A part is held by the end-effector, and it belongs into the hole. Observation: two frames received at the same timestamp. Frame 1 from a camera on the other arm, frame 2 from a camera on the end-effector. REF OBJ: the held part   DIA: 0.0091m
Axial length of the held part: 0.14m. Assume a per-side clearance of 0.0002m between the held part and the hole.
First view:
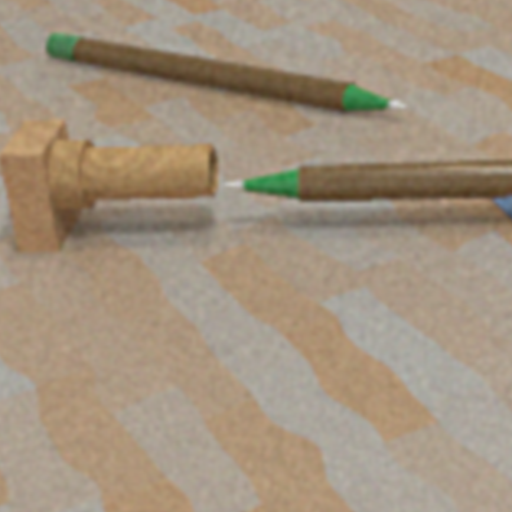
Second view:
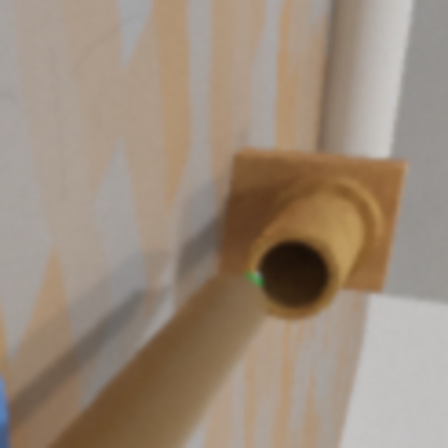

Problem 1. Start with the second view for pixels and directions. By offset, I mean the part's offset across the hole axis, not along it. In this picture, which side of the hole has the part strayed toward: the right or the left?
It has strayed toward the left.
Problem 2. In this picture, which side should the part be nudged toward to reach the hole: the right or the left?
It should be nudged toward the right.
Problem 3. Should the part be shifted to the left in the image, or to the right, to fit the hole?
It should be shifted to the right.
